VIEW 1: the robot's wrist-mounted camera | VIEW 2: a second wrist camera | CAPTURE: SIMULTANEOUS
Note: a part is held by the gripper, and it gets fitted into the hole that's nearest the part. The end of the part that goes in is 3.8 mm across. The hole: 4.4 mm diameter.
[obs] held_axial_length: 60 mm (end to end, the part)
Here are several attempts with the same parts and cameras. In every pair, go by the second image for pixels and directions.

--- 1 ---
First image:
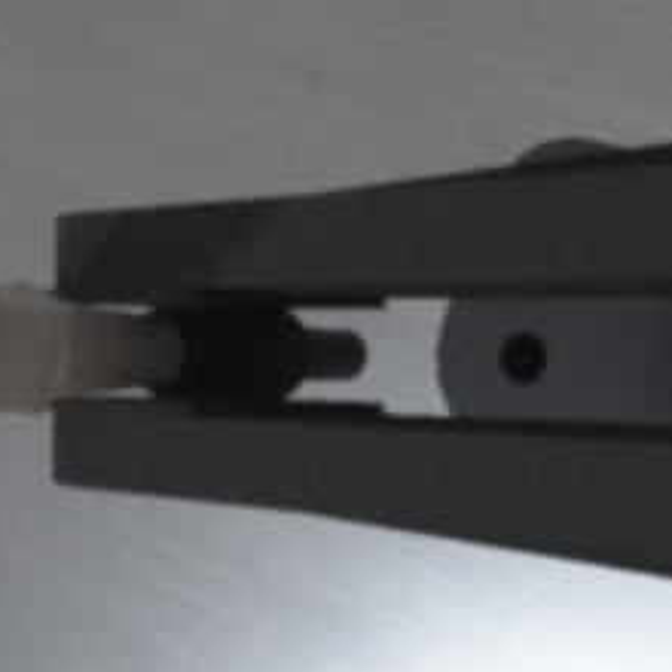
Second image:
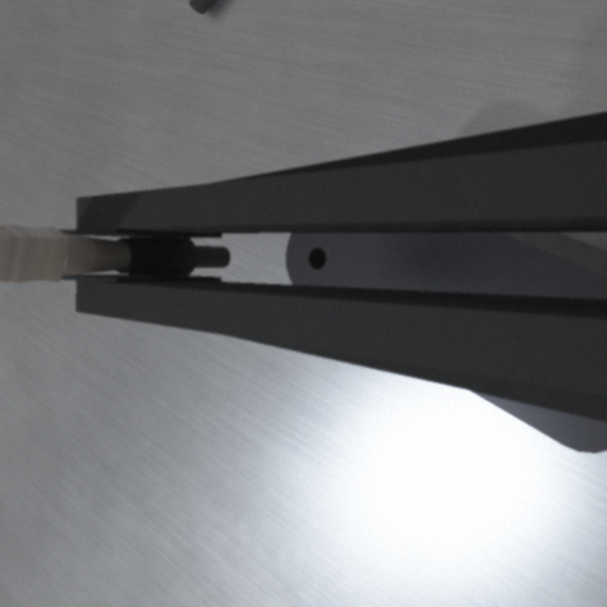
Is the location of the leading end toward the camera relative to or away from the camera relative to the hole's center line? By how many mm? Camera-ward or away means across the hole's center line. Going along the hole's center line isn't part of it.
0.0 mm
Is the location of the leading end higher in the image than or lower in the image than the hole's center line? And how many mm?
0.0 mm
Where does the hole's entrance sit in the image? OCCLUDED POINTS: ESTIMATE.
[317, 258]

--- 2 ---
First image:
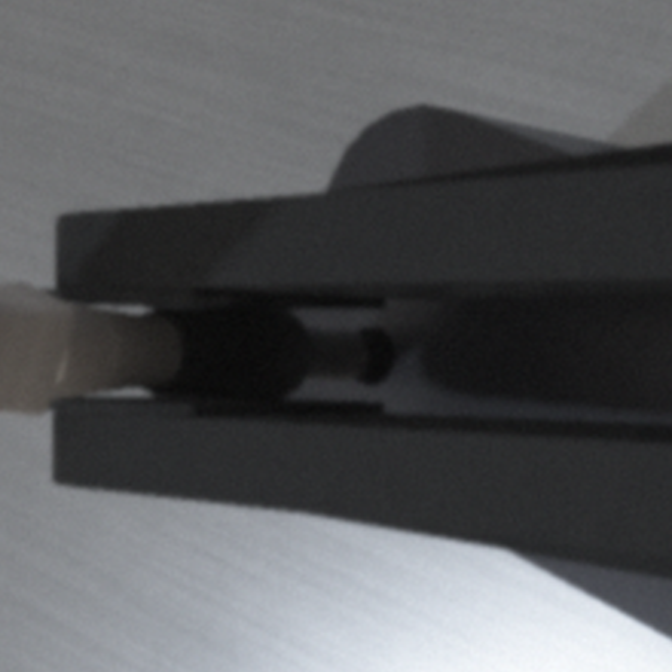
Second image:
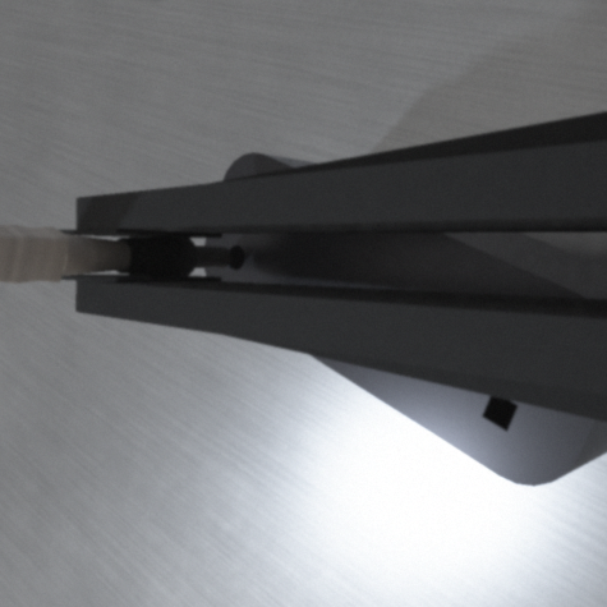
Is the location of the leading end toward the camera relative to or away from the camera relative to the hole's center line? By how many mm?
Away, 0.1 mm
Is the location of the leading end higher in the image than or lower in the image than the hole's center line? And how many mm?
0.0 mm
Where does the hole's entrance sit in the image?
[235, 257]

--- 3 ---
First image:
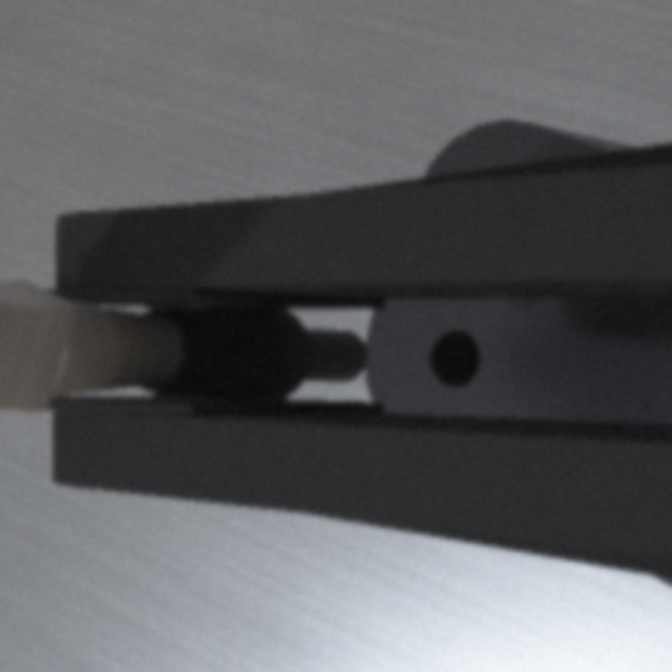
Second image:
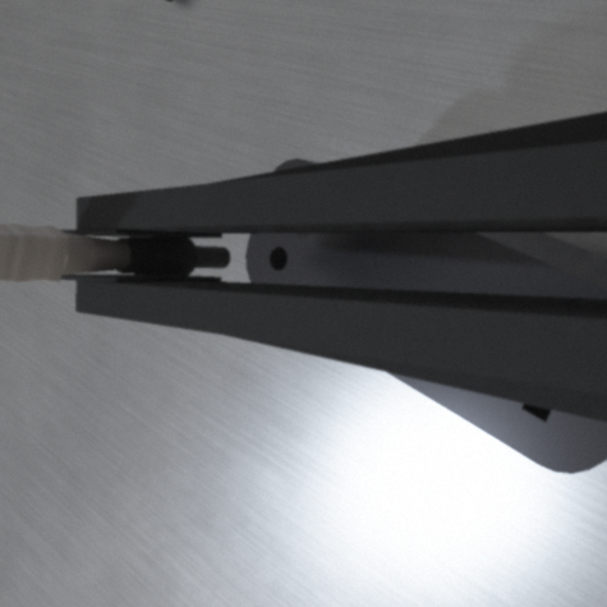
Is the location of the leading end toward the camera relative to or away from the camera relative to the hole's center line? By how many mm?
Away, 1.4 mm
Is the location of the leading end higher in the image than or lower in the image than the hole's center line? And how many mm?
0.0 mm
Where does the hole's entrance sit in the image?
[278, 258]
